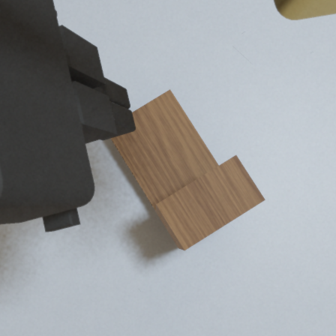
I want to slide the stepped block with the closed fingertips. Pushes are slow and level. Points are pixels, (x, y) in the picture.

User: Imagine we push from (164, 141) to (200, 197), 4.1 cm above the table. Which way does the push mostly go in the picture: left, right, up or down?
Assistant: down

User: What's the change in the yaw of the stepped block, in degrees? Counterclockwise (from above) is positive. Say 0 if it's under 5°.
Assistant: 0
